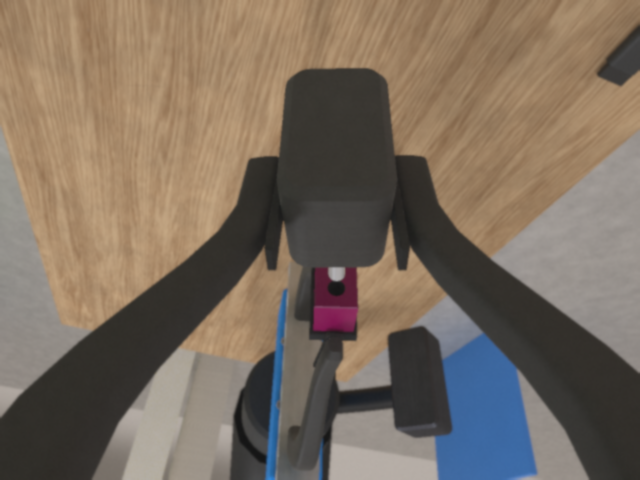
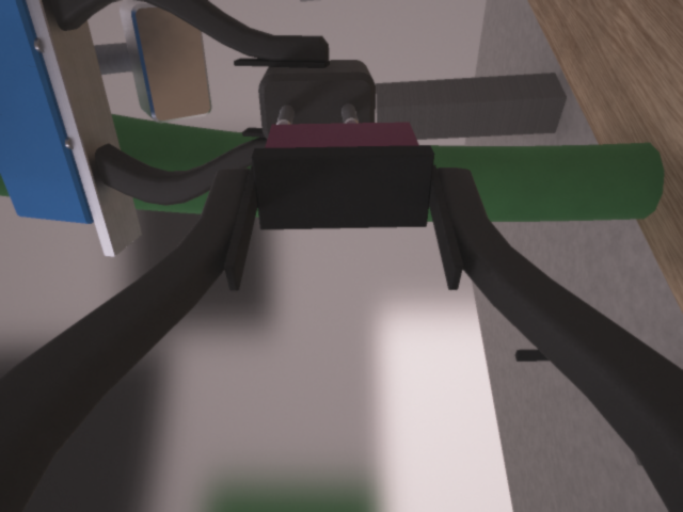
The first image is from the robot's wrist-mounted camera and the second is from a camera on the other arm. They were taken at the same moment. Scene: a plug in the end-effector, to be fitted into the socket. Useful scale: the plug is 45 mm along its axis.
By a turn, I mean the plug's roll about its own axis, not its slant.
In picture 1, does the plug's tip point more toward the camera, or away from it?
away
